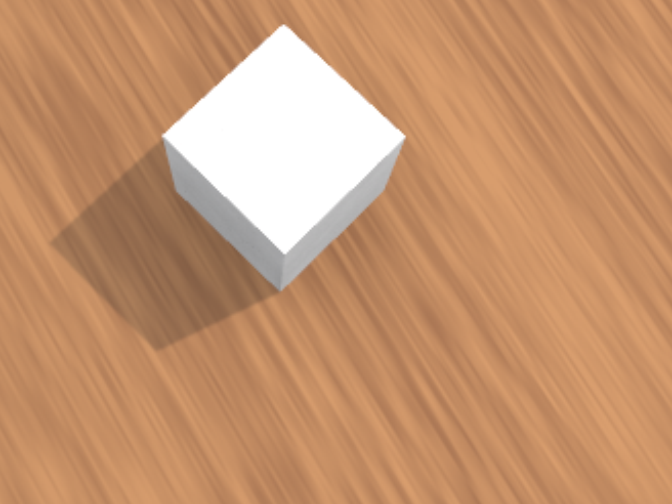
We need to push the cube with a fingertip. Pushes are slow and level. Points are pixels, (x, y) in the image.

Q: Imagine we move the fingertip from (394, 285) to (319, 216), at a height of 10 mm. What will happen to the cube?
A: It slides along with almost no turn.
